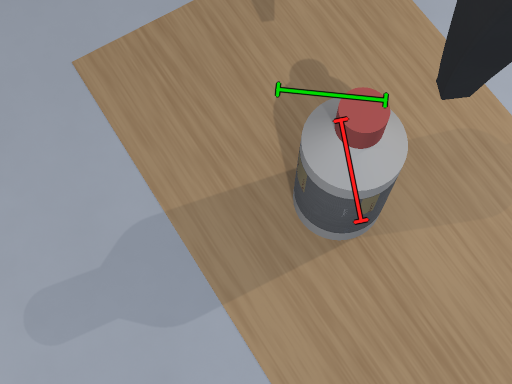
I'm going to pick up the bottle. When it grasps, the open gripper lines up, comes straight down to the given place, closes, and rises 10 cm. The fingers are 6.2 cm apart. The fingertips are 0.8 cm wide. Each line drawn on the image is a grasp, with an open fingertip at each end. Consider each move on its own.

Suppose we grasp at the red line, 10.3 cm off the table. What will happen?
A finger hits the bottle on the way in.

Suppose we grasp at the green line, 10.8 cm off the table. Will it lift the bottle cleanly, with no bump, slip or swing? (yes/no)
no
